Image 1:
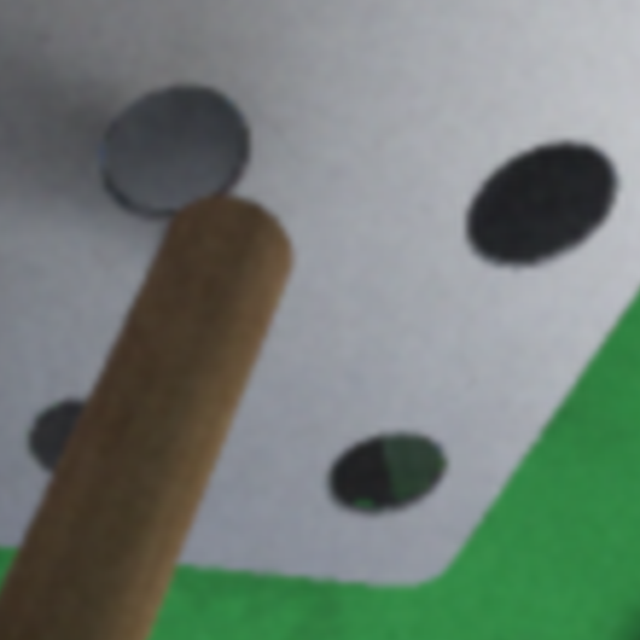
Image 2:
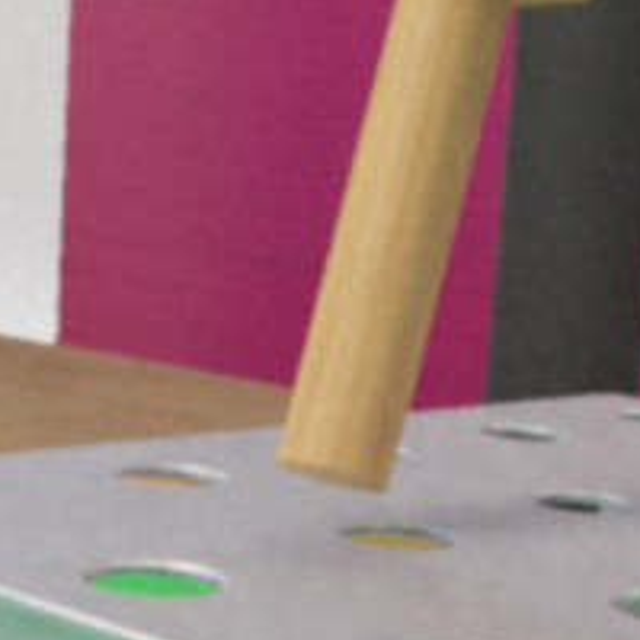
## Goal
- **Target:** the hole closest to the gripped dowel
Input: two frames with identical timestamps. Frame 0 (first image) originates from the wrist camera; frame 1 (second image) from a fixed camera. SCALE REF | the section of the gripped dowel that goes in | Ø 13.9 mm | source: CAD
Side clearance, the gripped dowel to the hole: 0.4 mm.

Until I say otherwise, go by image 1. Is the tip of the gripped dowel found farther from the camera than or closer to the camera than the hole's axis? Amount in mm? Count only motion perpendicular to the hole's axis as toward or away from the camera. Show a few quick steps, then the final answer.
Image 1: tip at [227, 254], hole at [174, 156]
Image 2: tip at [331, 476], hole at [398, 535]
Let g be the gap along the axis, d the offset away from image 1's camera, and s the offset to the right in image 1
s ≈ 3.9 mm
In image 1 it looks 10.3 mm out along the axis: 0.57 g + 0.82 d - 0.02 s = 10.3
In image 2 it looks 6.3 mm out along the axis: 0.98 g + 0.05 d - 0.21 s = 6.3
Solving: g = 6.9 mm, d = 7.9 mm
=> farther, 7.9 mm
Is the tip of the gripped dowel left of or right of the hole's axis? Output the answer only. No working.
right
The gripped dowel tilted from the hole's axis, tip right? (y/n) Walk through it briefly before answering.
Tip at [227, 254]
50 mm back along its center line: [75, 608]
If it were straight, that would be at [286, 630]
The difference has a component of 204.4 px left
At about 11.54 px/mm, that's 204.4 / 11.54 = 17.7 mm
Its tail end leans asin(17.7 / 50) = 21° that way, so its tip points right
=> yes
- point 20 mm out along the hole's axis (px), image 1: [191, 285]
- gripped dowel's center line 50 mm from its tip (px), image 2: [431, 90]
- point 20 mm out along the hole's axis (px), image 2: [411, 374]
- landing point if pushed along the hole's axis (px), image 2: [327, 532]
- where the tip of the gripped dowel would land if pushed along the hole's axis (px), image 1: [221, 212]
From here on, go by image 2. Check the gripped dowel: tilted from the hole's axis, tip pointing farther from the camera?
no
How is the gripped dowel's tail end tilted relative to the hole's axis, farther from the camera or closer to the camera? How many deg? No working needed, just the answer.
farther, 19°
